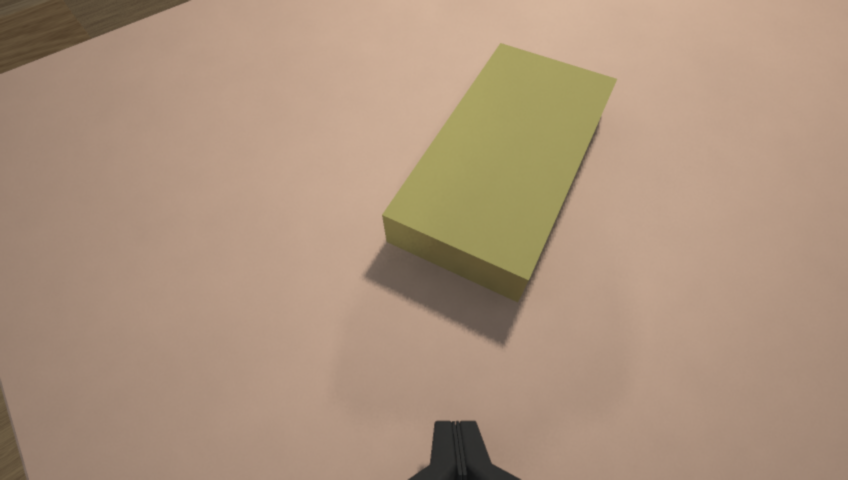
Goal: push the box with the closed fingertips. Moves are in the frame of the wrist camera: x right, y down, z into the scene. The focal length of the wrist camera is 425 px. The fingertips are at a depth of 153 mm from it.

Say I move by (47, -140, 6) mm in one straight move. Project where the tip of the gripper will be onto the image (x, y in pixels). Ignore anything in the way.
(578, 62)

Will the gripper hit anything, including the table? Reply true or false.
false

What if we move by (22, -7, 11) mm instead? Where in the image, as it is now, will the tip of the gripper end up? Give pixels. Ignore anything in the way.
(510, 412)
